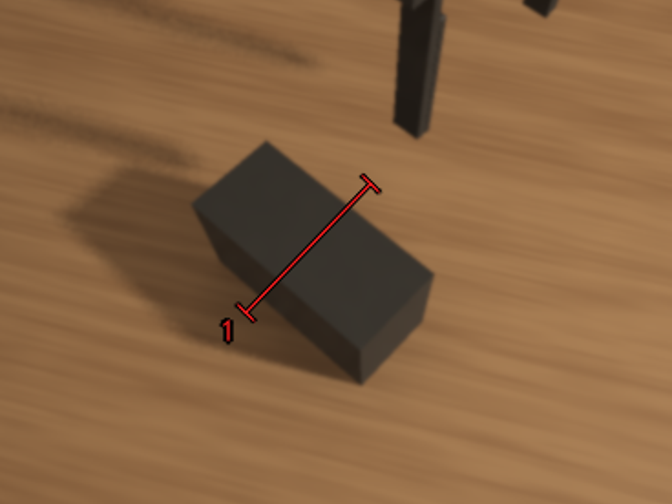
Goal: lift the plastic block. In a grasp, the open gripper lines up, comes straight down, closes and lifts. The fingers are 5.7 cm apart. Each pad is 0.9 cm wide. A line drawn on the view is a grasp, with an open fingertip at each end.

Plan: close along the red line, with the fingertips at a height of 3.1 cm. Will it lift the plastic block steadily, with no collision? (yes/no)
yes
